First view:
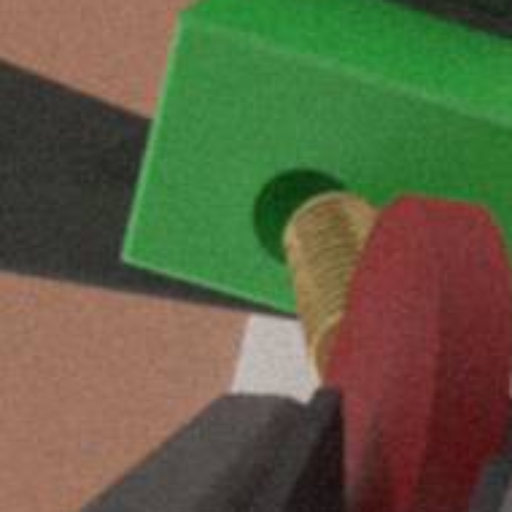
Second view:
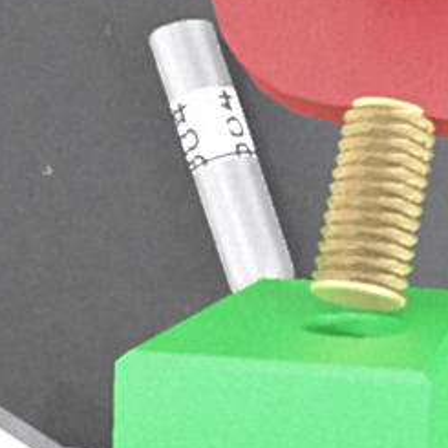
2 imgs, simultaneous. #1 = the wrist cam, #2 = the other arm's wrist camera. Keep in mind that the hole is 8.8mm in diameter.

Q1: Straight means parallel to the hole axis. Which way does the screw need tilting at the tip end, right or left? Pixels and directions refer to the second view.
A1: Right
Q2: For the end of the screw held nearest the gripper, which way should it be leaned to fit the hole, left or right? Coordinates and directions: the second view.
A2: left
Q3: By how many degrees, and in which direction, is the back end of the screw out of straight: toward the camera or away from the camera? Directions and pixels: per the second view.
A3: 23°, away from the camera
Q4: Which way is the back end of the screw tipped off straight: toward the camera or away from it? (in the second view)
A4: The back end is tipped away from the camera.
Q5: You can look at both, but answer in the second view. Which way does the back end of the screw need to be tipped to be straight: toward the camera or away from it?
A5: The back end needs to be tipped toward the camera.
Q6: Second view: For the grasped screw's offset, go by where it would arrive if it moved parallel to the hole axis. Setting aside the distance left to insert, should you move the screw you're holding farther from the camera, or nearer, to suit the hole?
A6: Nearer
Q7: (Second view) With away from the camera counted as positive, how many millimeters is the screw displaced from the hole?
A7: 2.7 mm
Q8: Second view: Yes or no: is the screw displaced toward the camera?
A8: No
